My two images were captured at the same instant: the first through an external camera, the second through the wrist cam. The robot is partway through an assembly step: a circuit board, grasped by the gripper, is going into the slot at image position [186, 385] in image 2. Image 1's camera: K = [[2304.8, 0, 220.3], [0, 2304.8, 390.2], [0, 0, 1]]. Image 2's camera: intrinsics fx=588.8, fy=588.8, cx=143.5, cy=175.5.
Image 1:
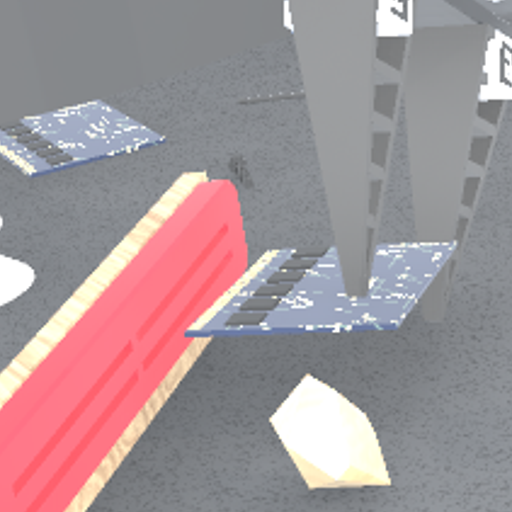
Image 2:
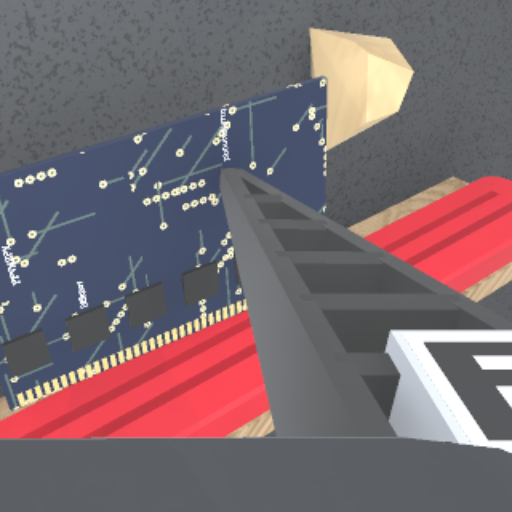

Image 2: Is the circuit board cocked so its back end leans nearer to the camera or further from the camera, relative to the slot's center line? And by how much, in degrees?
1° further

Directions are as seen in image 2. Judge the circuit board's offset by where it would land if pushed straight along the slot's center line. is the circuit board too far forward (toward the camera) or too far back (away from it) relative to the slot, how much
too far back, 4.2 mm

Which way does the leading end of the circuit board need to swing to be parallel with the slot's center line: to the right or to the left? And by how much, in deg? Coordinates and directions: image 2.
1° left

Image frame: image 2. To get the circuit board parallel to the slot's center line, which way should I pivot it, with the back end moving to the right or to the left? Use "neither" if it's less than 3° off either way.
neither

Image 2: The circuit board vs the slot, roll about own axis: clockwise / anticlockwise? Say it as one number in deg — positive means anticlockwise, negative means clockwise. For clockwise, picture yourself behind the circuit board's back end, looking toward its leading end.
-6

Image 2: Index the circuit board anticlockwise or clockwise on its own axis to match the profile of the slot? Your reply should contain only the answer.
Anticlockwise

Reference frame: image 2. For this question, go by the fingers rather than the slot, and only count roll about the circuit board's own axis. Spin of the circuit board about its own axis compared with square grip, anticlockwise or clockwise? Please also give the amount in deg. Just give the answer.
23° anticlockwise

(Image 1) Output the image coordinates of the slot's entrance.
[185, 278]

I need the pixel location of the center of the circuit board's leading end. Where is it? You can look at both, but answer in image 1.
[228, 291]

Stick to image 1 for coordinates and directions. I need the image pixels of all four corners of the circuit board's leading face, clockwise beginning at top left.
[186, 329], [266, 251], [266, 257], [187, 335]

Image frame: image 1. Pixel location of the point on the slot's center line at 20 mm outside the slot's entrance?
[254, 274]

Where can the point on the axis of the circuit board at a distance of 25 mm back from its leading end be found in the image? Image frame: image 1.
[317, 287]

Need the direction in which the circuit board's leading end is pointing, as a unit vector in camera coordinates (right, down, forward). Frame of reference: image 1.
[-0.96, 0.03, 0.29]

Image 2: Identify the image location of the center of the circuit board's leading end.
[179, 336]

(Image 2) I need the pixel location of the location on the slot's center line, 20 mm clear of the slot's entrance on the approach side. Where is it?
[180, 325]

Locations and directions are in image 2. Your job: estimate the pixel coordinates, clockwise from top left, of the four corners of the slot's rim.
[22, 469], [311, 312], [318, 318], [27, 480]

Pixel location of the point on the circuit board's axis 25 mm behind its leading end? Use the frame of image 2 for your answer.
[168, 253]

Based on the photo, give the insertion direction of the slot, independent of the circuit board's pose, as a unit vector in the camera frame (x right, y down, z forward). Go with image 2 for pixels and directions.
[0.10, 0.87, 0.48]

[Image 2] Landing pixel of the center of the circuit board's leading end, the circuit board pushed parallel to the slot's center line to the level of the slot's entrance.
[183, 373]

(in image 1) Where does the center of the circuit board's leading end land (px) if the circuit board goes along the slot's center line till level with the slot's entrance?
[185, 293]
